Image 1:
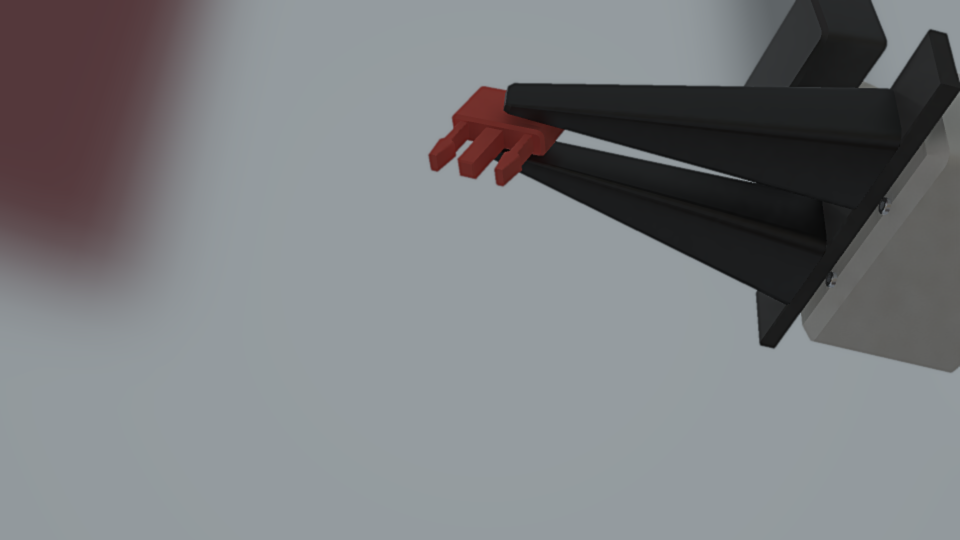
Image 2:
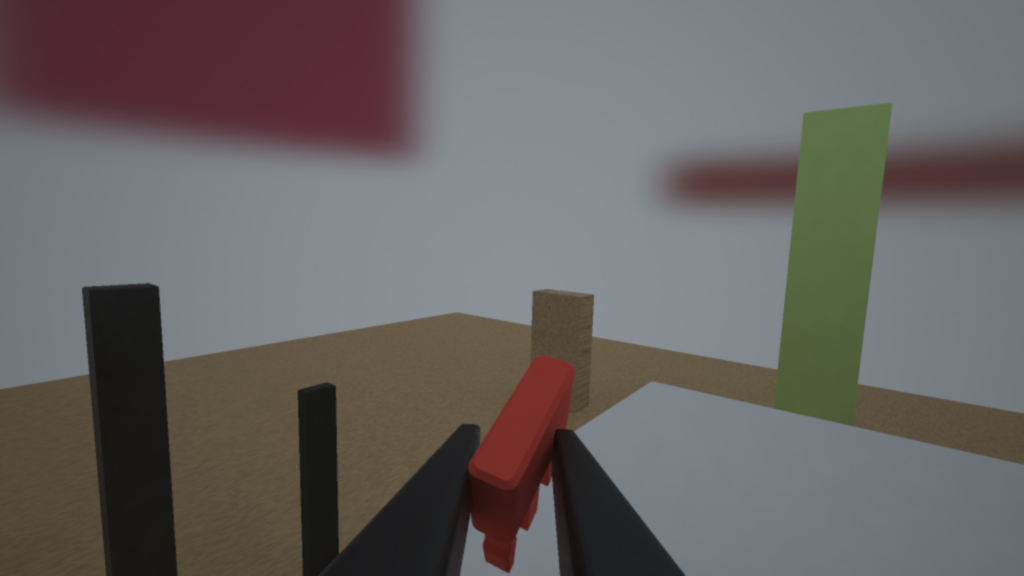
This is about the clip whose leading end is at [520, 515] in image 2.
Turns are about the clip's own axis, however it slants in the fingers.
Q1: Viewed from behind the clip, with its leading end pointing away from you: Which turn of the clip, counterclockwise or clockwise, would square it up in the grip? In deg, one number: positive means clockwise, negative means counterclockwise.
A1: -22.9
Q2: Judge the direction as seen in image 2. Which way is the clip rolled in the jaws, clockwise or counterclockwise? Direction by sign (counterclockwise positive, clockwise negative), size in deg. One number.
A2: -22.9
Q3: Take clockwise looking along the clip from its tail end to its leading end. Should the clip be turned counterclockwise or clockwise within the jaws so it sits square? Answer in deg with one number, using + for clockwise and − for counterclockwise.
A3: -22.9
